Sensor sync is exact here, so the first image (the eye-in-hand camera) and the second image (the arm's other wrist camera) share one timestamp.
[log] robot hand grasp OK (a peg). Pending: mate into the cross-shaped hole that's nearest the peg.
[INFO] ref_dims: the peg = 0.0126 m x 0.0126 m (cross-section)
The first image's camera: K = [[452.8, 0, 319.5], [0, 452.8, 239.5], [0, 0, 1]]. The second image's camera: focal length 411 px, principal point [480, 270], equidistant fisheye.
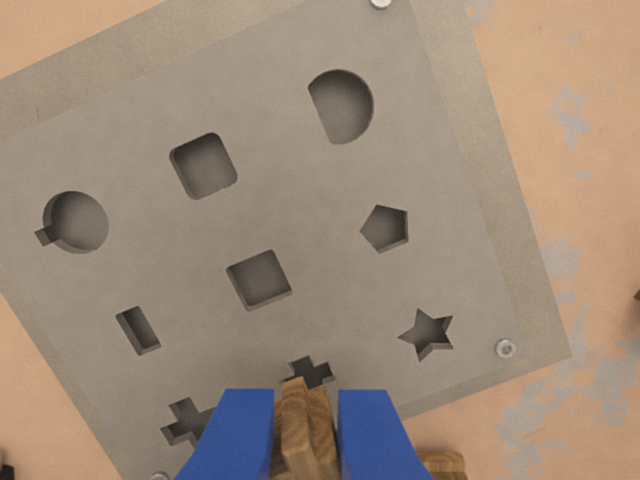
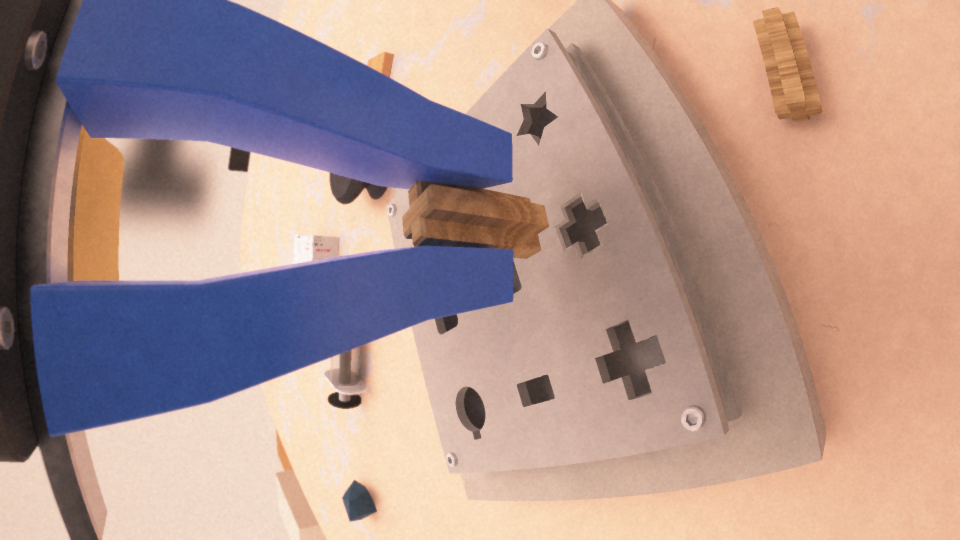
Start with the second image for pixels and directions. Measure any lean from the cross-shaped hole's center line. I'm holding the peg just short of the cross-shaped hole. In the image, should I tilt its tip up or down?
Up

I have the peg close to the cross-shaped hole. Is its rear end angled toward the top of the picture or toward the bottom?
Top

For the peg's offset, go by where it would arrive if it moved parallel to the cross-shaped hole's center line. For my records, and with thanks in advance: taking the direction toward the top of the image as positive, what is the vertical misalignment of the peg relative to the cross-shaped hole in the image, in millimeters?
-2.3 mm

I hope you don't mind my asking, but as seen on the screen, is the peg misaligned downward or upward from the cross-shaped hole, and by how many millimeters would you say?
Downward, 2.3 mm

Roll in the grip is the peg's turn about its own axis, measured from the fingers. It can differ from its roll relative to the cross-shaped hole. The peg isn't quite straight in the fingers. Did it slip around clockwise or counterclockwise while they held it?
It slipped around counterclockwise, 20 degrees.

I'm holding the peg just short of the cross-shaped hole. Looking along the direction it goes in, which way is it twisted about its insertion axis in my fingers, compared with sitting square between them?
Counterclockwise

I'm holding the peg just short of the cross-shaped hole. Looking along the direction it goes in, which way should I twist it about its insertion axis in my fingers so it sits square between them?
Clockwise

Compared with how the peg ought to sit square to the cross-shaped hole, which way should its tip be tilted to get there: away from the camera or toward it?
Away from the camera

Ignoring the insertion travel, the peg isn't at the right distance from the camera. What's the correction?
Bring it closer to the camera.

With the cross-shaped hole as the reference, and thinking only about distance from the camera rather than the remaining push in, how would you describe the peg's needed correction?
Closer to the camera

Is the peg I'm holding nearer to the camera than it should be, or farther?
It's farther than it should be.

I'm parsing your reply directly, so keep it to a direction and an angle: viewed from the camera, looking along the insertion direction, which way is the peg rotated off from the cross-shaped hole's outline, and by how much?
clockwise 4°
